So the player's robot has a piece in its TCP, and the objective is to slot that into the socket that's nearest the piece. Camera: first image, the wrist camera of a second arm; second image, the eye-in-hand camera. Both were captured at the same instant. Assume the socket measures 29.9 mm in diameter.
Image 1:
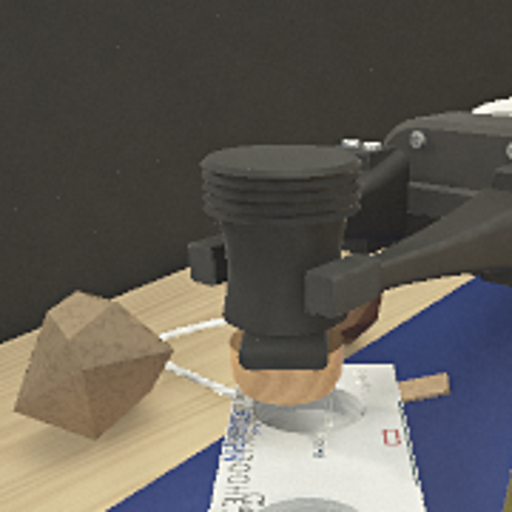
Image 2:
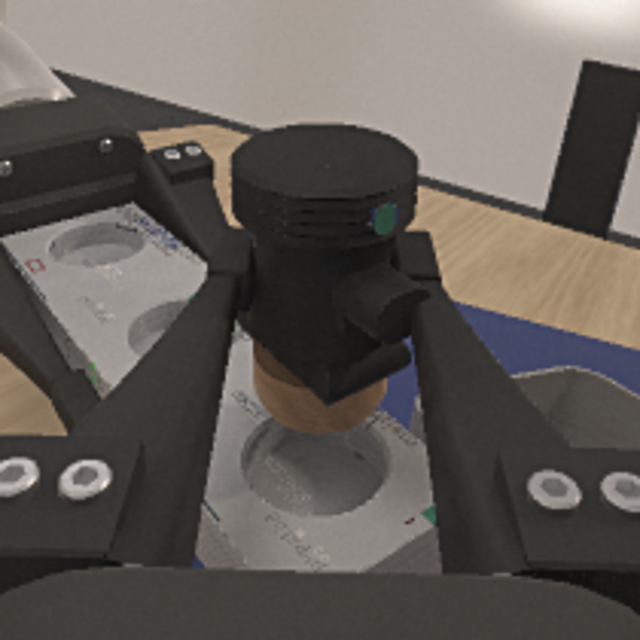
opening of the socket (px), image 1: (309, 405)
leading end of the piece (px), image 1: (287, 383)
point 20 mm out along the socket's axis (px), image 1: (308, 337)
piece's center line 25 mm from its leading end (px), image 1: (285, 290)
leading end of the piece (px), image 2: (320, 393)
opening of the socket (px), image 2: (316, 457)
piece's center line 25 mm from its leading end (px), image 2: (322, 293)
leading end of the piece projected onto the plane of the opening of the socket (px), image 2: (319, 429)
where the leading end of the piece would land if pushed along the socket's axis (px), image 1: (288, 415)

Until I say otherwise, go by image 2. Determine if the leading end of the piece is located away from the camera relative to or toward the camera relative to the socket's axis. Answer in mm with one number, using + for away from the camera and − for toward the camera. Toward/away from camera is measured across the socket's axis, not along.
8.3

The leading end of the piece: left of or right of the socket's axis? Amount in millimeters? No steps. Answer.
0.5 mm right

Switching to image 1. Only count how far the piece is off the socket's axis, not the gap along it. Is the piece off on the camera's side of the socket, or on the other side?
the camera's side
